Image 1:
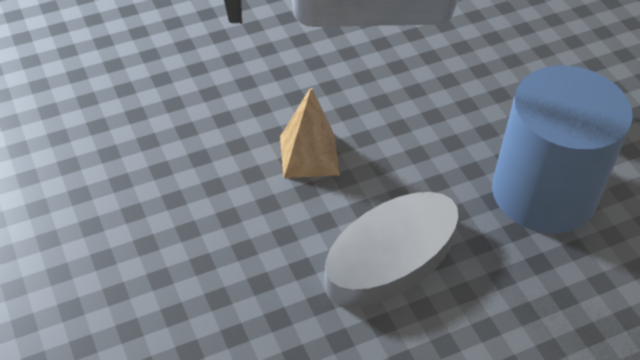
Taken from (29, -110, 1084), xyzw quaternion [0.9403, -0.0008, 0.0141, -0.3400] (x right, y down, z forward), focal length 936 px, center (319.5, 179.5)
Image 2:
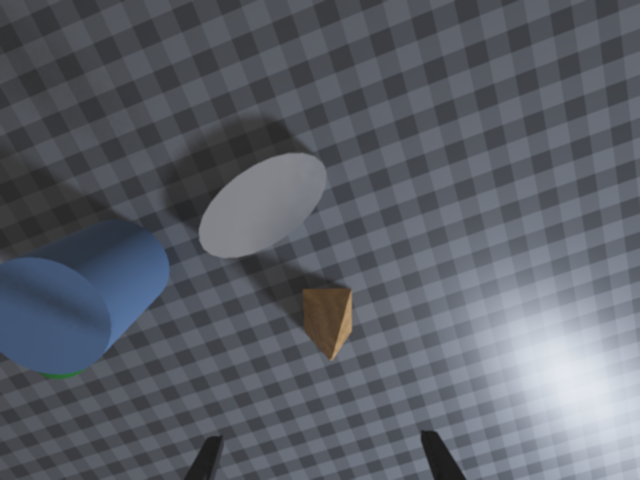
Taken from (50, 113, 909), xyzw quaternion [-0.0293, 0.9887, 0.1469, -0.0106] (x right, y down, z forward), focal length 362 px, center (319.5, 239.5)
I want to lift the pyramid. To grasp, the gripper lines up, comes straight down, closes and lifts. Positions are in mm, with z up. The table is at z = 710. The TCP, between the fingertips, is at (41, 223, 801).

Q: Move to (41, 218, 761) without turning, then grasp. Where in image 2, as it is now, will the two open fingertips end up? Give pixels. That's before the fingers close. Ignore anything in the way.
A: (244, 363) and (398, 359)

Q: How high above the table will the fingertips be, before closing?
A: 51 mm

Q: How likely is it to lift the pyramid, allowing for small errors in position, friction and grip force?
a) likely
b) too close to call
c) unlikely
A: b

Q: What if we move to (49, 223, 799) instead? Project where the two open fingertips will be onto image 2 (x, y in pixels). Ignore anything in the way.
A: (203, 434) and (397, 429)

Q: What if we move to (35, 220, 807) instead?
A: (235, 449) and (442, 444)

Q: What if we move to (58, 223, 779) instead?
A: (196, 396) and (367, 392)
